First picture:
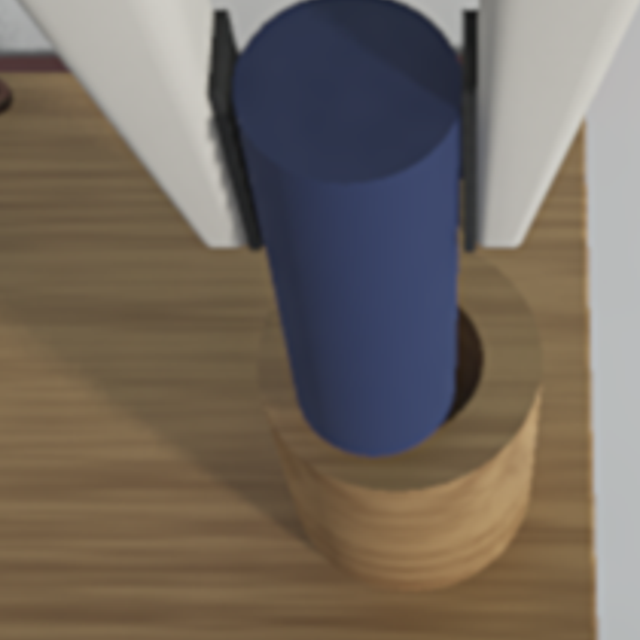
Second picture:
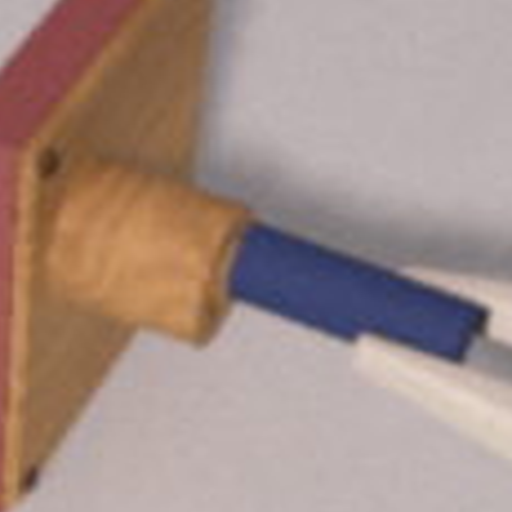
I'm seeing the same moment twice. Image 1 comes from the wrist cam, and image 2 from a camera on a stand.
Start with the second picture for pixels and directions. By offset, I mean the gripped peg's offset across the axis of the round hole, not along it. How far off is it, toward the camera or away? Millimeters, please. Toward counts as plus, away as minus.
+1 mm
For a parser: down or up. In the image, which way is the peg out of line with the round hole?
up
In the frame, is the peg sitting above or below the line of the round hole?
Above
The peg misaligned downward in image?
No
